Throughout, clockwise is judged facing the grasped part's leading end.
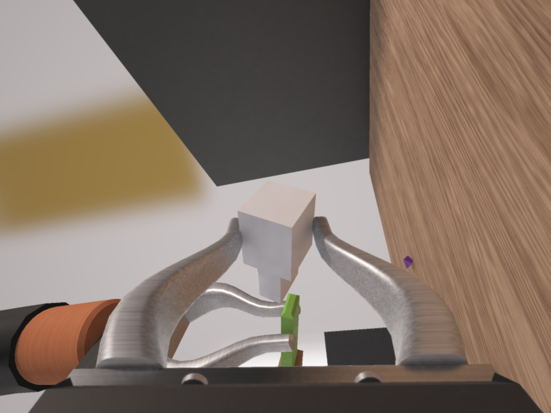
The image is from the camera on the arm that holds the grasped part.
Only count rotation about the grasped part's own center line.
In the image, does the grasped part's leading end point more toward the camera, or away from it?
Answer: Away

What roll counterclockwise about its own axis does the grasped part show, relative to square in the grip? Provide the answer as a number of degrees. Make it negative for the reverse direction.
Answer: 27

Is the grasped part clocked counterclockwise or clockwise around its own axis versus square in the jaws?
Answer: Counterclockwise
